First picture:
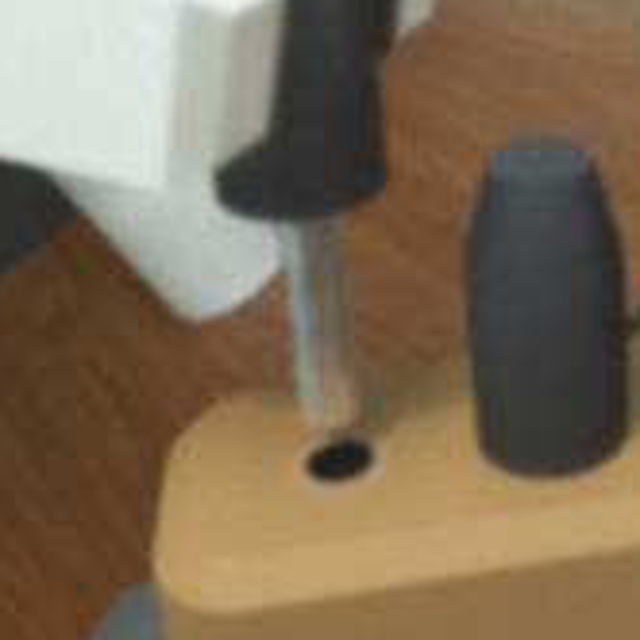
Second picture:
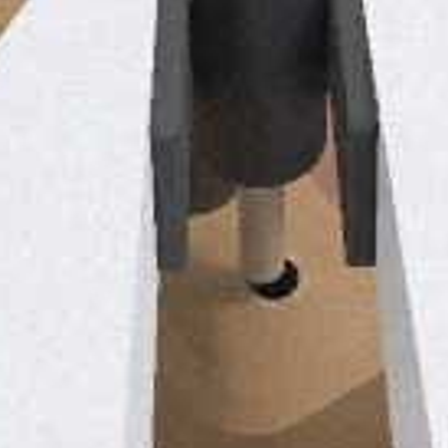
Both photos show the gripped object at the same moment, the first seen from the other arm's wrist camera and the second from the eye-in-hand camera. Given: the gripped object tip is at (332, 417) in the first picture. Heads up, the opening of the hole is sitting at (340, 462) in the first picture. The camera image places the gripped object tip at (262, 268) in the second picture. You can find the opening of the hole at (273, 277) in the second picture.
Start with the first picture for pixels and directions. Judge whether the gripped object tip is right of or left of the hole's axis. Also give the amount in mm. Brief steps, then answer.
Tip at (332, 417), hole at (340, 462)
Gap along the axis ≈ 2.7 mm
Pushed straight in, it lands at (336, 450)
Its miss has a component of 2.4 px left
Scale that way ≈ 15.21 px/mm
Offset = 2.4 / 15.21 = 0.2 mm
So: 0.2 mm left

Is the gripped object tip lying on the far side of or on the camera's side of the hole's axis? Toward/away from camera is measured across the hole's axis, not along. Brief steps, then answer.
The first picture: tip at (332, 417), hole at (340, 462)
The second picture: tip at (262, 268), hole at (273, 277)
Let g be the gap along the axis, d the offset away from the first picture's camera, and s the offset to the right in the first picture
s ≈ -0.2 mm
In the first picture it looks 3.0 mm out along the axis: 0.8 g + 0.6 d = 3.0
In the second picture it looks 0.8 mm out along the axis: 0.58 g - 0.49 d + 0.65 s = 0.8
Solving: g = 2.7 mm, d = 1.3 mm
So: far side
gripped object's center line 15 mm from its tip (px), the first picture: (308, 223)
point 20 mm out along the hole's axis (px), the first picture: (308, 201)
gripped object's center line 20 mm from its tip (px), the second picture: (260, 119)
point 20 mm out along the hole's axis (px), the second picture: (272, 132)
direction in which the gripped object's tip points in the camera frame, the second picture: [0.00, 0.71, 0.70]
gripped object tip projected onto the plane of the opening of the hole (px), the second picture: (262, 286)

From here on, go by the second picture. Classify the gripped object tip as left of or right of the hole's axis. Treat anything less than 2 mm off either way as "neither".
neither
